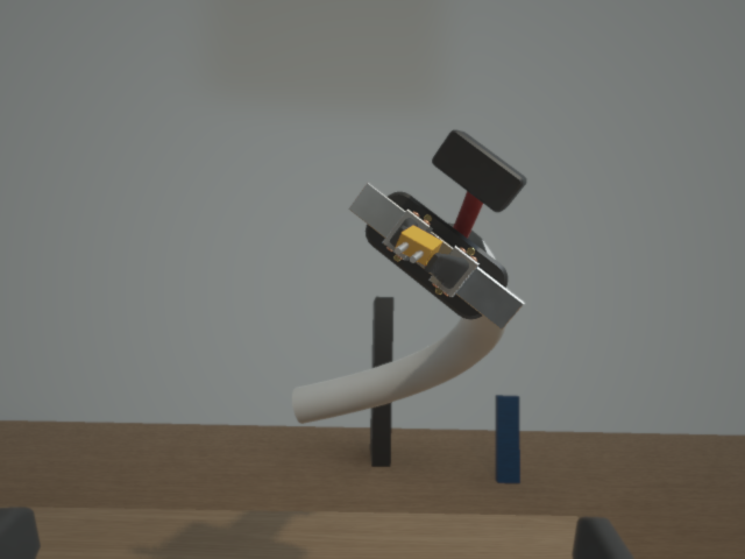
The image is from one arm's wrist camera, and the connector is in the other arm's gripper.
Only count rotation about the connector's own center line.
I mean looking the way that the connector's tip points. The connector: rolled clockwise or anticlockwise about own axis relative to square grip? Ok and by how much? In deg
Clockwise, 9 degrees
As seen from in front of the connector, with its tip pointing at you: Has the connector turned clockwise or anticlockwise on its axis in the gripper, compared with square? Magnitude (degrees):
Anticlockwise, 9 degrees
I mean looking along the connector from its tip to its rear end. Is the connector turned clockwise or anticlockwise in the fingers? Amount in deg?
Anticlockwise, 9 degrees
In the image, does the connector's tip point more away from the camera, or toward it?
Toward
